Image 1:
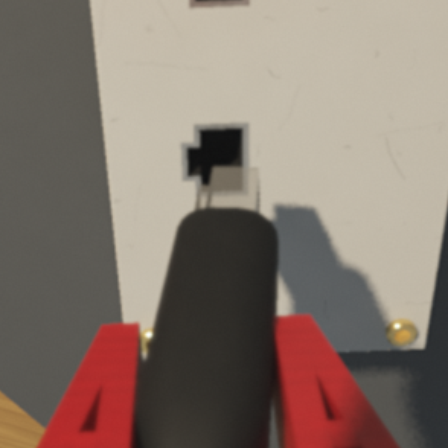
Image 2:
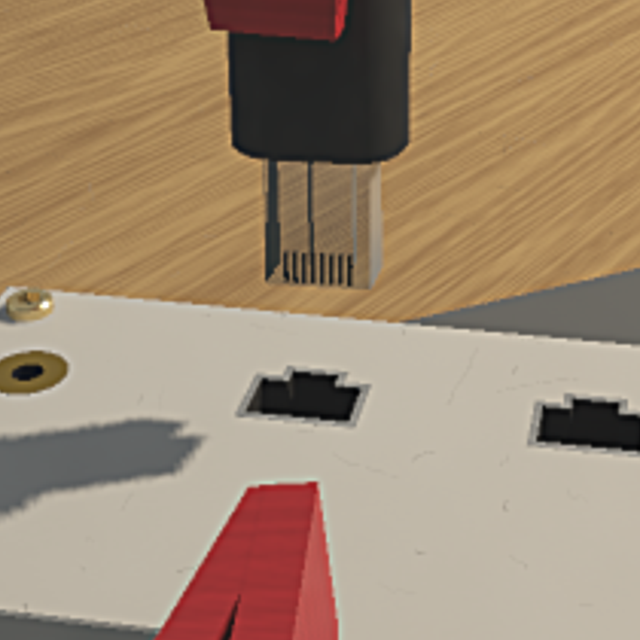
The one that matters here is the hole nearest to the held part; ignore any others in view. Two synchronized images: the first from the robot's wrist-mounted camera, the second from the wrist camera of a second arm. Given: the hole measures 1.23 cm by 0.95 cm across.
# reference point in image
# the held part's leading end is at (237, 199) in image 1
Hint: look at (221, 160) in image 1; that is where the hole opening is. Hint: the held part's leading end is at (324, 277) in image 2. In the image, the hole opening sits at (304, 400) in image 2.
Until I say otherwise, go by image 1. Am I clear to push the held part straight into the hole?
Not yet. Tilt the held part's rear end 8 degrees right, pivoting on its tip. Move the held part 1.7 mm left and 3.1 mm to the far side. Then guide it straight in.
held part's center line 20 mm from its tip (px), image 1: (224, 286)
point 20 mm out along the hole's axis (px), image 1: (228, 227)
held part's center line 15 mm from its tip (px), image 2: (322, 146)
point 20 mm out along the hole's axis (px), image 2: (298, 249)
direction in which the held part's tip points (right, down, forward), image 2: [-0.02, 0.94, 0.33]
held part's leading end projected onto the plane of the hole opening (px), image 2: (328, 409)
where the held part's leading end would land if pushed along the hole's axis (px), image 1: (229, 143)
